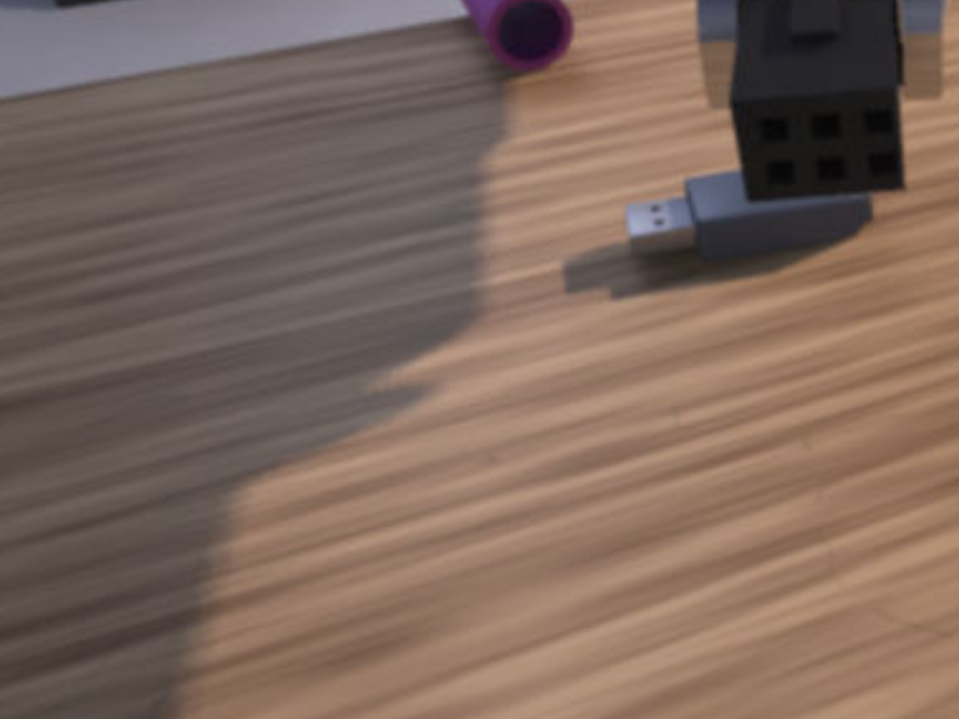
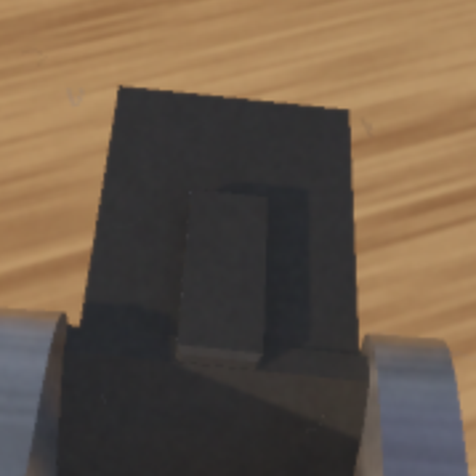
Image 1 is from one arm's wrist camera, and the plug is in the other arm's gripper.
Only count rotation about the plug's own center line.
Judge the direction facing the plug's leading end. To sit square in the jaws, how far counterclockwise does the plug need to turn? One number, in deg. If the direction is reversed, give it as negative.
-3
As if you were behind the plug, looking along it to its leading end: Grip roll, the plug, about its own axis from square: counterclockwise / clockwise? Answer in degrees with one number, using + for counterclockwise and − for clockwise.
-3
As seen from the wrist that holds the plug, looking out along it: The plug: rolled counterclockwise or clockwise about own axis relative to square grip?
clockwise
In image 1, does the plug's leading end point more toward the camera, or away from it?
toward
